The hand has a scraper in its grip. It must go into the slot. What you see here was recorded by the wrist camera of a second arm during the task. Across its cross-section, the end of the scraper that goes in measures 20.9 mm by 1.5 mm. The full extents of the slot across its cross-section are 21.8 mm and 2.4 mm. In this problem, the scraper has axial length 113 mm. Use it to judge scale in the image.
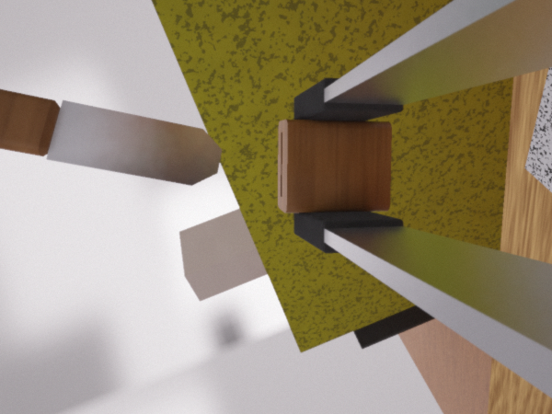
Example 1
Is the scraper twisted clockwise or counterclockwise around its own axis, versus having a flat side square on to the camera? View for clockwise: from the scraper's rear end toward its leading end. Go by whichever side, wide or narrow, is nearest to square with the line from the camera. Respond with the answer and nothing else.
counterclockwise
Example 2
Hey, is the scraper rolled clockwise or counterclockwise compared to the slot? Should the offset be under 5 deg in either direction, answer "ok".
counterclockwise
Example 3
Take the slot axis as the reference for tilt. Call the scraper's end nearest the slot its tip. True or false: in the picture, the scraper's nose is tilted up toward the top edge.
False
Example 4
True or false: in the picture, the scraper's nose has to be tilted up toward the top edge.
True
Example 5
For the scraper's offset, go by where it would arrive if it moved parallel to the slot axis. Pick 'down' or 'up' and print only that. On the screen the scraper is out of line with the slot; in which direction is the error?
up
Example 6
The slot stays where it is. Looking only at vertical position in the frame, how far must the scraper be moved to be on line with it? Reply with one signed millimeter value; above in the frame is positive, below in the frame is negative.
-0.9 mm
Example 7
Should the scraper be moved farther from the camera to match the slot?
No
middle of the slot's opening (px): [281, 164]
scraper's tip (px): [219, 161]
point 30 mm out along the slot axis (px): [190, 164]
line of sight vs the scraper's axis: 88 deg
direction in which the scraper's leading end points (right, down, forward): [0.97, 0.19, 0.18]
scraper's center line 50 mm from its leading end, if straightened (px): [69, 161]
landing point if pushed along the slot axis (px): [275, 161]
